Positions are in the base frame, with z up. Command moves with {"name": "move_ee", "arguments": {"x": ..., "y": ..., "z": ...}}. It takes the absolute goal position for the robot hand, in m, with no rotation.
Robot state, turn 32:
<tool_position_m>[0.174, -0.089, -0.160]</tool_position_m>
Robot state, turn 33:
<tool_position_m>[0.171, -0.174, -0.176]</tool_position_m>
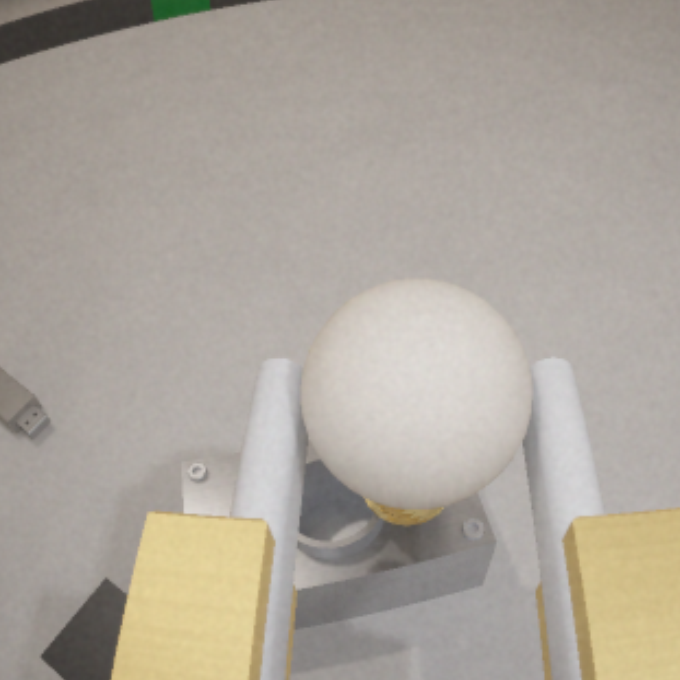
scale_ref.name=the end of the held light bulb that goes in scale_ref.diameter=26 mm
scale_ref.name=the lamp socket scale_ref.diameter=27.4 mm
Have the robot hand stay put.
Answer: {"name": "move_ee", "arguments": {"x": 0.171, "y": -0.174, "z": -0.176}}
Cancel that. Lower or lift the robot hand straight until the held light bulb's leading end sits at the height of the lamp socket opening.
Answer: {"name": "move_ee", "arguments": {"x": 0.171, "y": -0.174, "z": -0.178}}
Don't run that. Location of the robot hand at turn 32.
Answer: [0.174, -0.089, -0.160]
